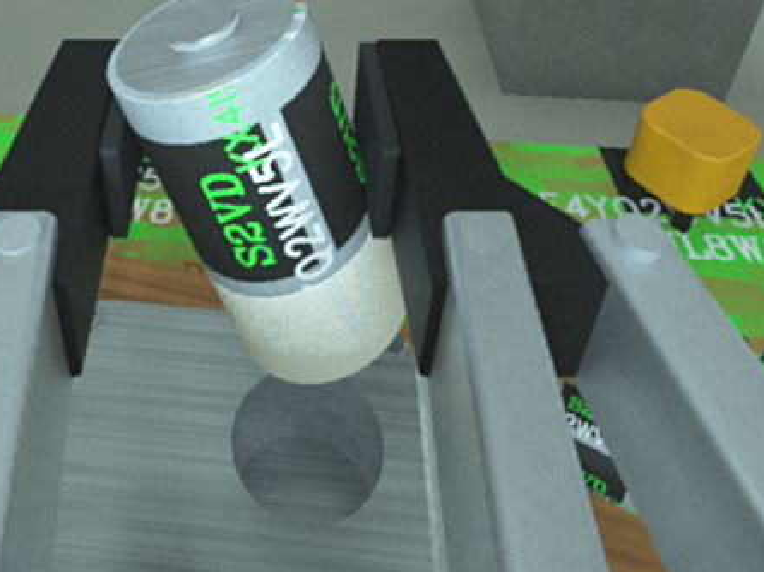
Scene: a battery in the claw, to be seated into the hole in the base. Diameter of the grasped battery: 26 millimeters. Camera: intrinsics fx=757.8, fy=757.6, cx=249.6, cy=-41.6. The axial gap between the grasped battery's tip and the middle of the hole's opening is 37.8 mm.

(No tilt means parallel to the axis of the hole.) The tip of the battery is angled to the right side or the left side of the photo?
It is angled to the right side.
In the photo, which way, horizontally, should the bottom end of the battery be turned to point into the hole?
Left
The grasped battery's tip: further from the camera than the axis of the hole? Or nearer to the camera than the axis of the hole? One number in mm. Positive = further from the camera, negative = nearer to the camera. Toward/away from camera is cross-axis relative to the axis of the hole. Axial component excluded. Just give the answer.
0
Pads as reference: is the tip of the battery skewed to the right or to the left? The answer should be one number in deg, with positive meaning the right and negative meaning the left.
+19
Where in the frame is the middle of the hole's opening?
[307, 439]
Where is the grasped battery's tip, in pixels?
[322, 301]
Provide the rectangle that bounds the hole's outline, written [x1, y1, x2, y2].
[231, 366, 383, 526]
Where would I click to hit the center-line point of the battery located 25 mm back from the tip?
[269, 179]
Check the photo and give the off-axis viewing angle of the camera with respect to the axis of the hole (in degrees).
28
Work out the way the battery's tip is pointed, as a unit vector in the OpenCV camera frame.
[0.33, 0.85, 0.41]
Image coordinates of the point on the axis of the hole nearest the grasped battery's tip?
[316, 299]
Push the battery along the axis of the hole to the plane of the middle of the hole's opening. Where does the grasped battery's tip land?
[312, 441]
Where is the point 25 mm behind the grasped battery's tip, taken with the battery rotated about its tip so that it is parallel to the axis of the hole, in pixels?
[331, 181]
